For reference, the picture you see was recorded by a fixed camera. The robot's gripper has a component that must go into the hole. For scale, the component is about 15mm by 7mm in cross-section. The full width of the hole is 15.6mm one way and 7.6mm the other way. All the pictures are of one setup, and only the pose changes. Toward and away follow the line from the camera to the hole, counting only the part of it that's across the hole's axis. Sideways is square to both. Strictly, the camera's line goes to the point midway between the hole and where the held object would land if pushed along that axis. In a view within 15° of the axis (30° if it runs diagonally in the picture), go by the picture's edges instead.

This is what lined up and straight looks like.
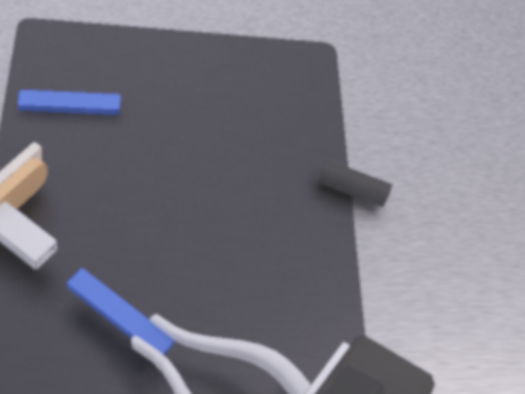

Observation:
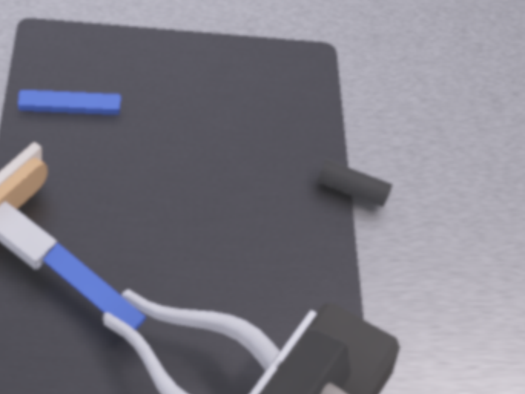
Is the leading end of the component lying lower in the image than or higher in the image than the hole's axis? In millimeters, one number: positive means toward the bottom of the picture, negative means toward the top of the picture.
-4
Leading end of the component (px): (50,252)
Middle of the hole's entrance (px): (46,255)

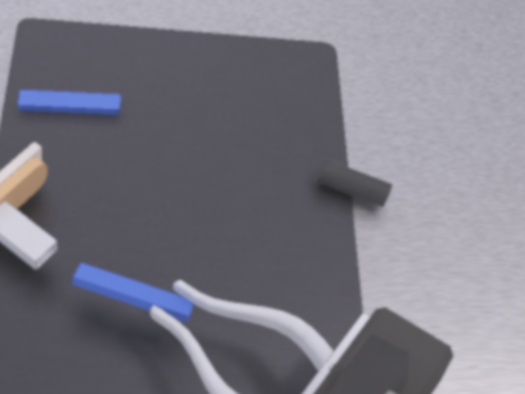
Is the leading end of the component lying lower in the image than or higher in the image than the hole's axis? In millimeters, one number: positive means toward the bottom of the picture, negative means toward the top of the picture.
-3
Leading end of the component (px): (76,273)
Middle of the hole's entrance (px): (46,255)

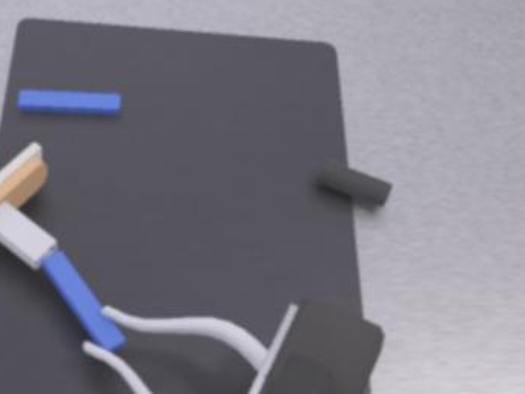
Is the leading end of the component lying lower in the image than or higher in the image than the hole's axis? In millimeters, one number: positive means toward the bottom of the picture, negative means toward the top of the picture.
-1
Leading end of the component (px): (50,257)
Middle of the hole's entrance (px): (46,255)

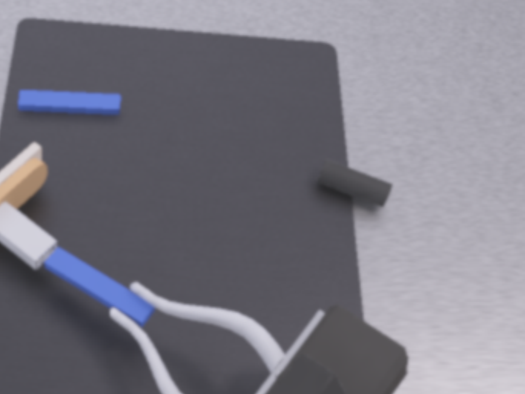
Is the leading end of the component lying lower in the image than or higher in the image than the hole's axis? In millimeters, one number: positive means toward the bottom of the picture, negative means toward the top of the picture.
-1
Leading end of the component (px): (51,257)
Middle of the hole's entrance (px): (46,255)

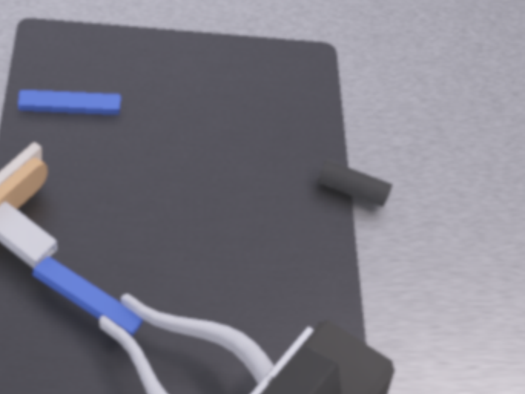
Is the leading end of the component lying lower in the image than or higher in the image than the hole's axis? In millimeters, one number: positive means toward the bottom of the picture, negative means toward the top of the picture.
8
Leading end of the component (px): (39,265)
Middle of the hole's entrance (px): (46,255)

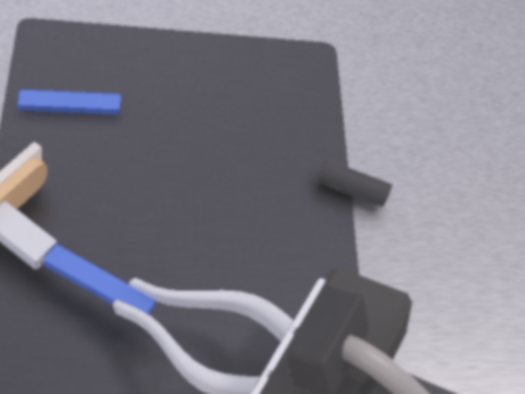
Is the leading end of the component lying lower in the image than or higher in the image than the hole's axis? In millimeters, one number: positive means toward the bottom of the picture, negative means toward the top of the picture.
-2
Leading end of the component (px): (49,254)
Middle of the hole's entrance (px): (46,255)

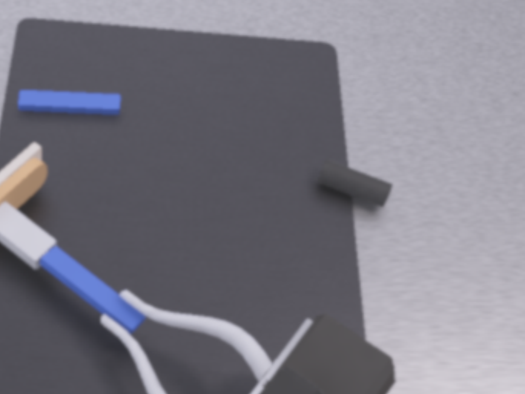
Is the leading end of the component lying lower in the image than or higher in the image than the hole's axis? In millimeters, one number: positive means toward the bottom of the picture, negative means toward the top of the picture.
-1
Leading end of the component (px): (47,254)
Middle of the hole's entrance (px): (46,255)
